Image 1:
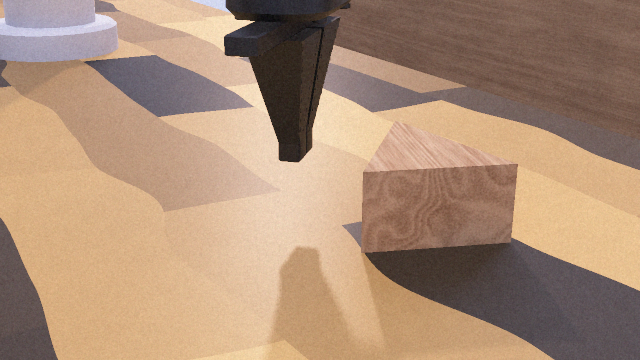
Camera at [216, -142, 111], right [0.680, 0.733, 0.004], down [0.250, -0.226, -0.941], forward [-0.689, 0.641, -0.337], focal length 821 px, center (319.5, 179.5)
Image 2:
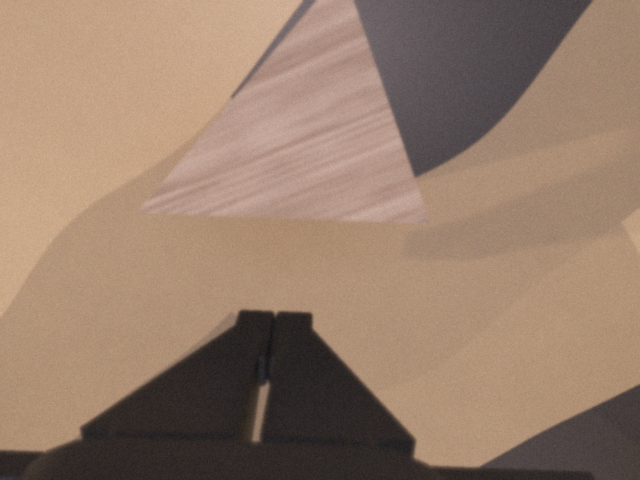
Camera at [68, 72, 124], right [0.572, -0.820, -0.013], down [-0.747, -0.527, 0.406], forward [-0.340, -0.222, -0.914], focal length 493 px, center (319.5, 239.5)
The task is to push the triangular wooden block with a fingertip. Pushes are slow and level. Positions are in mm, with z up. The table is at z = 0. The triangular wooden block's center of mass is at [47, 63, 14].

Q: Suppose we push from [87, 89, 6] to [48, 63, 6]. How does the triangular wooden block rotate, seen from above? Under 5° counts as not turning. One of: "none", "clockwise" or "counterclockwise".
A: clockwise
